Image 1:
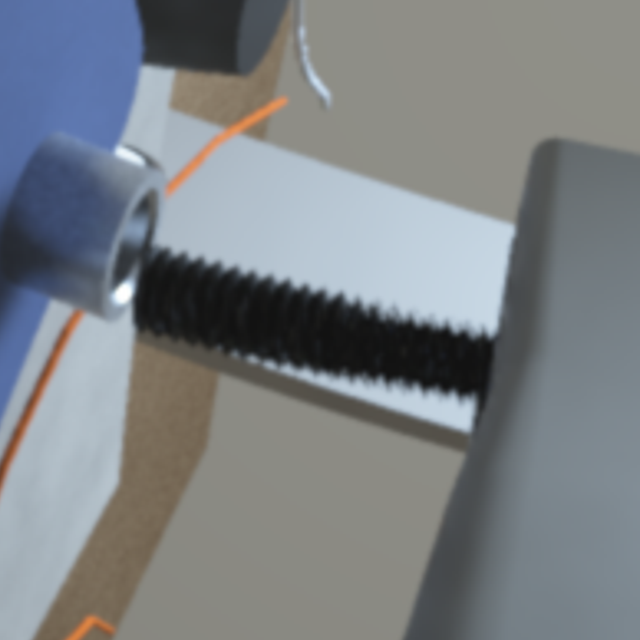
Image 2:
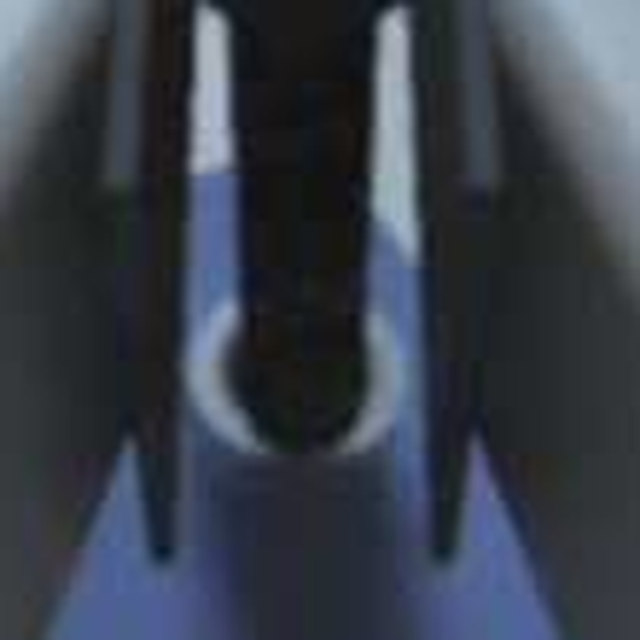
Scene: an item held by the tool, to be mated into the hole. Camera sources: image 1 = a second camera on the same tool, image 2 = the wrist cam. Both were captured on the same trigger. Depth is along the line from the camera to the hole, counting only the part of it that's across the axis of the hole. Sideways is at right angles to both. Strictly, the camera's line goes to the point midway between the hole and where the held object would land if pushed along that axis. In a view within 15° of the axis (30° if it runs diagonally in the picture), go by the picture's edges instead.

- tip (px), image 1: x=145, y=287
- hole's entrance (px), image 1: x=135, y=246
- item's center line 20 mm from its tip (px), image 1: x=449, y=361
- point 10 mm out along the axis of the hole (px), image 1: x=275, y=298
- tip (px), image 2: x=302, y=406
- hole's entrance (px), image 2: x=299, y=370
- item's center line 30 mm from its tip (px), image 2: x=302, y=23
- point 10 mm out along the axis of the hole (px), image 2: x=315, y=275
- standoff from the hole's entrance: 2.0 mm
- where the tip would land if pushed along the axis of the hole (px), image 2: x=299, y=423
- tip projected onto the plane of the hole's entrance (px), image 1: x=117, y=276
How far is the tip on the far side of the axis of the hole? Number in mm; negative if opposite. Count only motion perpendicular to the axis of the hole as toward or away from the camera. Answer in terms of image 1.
-2.0
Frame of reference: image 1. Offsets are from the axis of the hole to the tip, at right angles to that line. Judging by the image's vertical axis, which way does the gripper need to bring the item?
Up
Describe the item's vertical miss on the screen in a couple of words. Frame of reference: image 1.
Too far down
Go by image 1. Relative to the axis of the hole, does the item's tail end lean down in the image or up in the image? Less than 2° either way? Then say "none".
up
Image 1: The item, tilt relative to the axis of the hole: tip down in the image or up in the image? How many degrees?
down, 5°
